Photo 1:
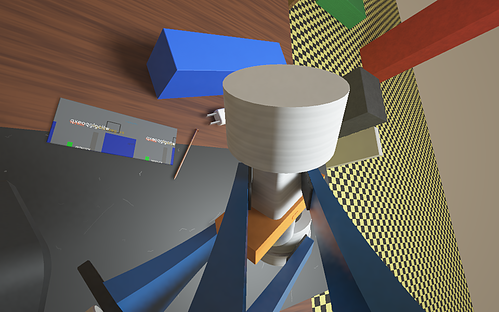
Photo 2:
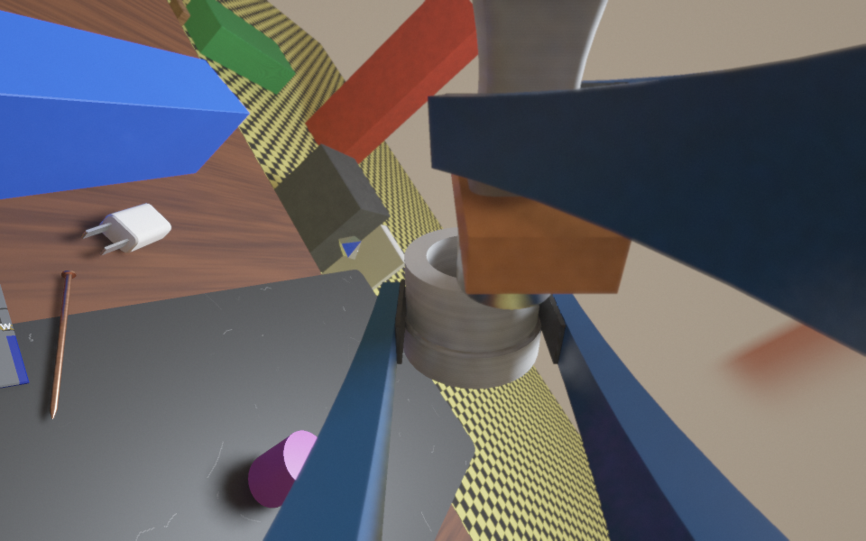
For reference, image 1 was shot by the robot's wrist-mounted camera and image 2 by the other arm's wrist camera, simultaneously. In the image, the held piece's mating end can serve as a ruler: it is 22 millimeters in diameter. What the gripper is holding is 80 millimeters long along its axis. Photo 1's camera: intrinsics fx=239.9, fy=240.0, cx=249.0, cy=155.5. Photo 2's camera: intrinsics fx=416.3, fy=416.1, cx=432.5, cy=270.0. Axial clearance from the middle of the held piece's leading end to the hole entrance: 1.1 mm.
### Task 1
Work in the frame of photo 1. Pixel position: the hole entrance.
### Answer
[280, 208]
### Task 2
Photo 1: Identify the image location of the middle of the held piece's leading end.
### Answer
[272, 229]
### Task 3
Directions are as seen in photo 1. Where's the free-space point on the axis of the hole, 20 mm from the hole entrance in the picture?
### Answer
[283, 183]
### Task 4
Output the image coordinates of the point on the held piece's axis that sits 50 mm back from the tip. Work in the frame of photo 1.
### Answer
[278, 153]
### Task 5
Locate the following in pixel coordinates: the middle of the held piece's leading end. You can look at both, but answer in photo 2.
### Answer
[504, 283]
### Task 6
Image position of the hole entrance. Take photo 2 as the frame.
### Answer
[474, 255]
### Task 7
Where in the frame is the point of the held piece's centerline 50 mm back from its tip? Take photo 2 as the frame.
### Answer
[529, 30]
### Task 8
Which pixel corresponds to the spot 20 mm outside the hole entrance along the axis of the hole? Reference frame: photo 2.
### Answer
[478, 181]
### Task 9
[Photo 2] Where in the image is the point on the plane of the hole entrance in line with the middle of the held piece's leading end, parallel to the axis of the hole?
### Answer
[503, 287]
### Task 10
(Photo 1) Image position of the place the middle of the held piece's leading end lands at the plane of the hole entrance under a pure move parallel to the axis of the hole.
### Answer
[272, 230]
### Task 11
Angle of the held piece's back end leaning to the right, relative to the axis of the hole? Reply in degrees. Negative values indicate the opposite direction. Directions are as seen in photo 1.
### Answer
0
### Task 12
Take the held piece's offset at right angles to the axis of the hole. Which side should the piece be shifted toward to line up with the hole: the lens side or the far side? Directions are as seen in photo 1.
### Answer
the far side
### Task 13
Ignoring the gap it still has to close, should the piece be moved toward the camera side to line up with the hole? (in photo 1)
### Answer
No
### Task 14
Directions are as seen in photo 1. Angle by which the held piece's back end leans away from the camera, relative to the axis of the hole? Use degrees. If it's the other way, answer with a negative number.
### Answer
0
